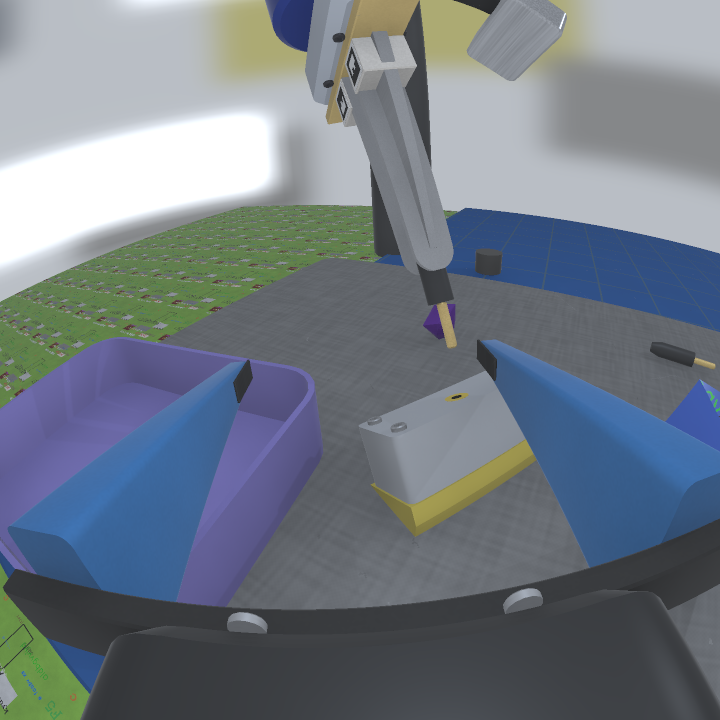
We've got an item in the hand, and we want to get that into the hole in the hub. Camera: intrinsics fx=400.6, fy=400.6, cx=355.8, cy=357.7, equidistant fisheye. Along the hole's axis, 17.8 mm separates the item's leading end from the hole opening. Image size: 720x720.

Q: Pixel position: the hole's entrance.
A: [456, 397]
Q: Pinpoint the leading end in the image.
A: [452, 347]
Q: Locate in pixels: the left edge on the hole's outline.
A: [451, 398]
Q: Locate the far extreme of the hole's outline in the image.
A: [456, 395]
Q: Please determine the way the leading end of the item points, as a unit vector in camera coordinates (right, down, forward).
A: [0.27, 0.96, 0.11]
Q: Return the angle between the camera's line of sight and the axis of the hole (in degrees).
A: 75°
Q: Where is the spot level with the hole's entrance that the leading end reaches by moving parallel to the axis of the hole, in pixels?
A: [462, 391]
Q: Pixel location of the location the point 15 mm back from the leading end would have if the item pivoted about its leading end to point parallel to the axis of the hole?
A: [443, 309]
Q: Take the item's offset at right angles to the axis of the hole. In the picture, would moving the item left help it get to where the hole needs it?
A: Yes
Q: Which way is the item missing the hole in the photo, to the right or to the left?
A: It's missing it to the right.
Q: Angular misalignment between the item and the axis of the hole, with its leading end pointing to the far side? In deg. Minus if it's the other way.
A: 0
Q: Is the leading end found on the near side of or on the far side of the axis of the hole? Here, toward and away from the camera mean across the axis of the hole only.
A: far side
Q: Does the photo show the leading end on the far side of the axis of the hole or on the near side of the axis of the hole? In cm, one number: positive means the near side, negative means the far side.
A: -0.6
